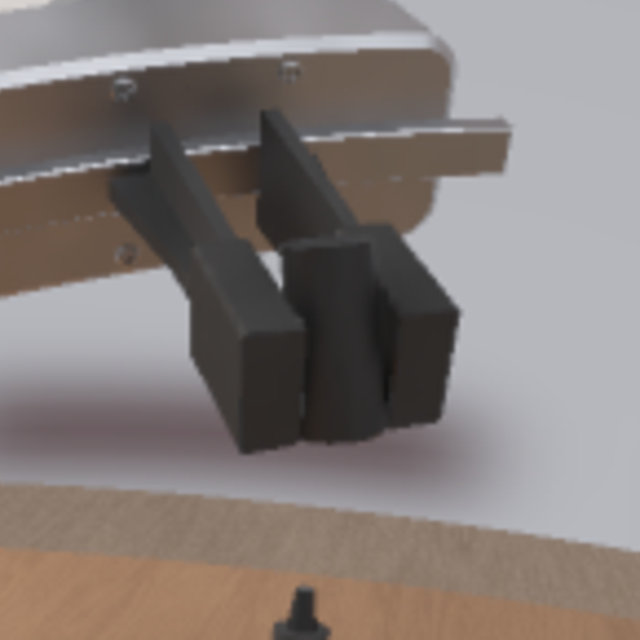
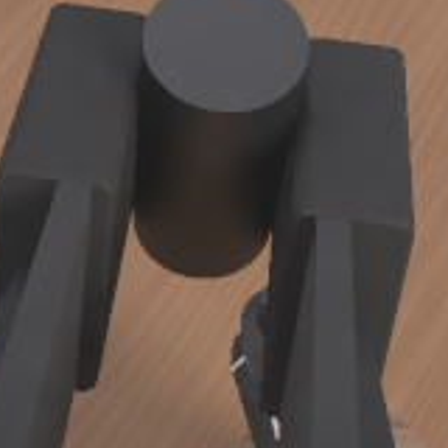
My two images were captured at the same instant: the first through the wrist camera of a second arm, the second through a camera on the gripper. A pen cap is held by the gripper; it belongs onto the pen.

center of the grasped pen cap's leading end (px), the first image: (341, 432)
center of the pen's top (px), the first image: (305, 588)
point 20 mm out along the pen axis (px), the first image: (316, 475)
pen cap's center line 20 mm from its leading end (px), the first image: (332, 317)
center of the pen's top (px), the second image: (273, 296)
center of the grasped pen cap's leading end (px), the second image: (202, 217)
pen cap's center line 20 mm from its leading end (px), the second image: (215, 117)
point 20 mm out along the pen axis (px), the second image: (257, 219)
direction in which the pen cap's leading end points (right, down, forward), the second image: [-0.07, 0.54, 0.84]
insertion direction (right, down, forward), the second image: [0.13, 0.53, 0.84]
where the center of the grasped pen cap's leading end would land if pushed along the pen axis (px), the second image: (231, 320)
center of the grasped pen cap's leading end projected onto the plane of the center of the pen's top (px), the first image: (325, 581)
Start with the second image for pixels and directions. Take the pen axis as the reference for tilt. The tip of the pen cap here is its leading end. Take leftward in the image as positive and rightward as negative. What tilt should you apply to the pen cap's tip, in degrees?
-11°
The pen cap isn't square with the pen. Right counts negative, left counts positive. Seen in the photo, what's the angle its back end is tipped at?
-11°
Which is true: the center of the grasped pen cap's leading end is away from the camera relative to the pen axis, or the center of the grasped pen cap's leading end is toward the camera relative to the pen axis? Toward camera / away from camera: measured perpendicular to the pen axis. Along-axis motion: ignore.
toward
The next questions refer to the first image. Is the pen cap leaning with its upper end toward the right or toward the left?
Its upper end is leaning toward the left.
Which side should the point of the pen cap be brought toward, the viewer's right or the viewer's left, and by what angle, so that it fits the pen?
The viewer's left, 10°
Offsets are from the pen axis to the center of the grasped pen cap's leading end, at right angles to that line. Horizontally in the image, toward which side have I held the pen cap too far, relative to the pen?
The right.
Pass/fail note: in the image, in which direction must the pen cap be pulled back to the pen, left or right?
Left
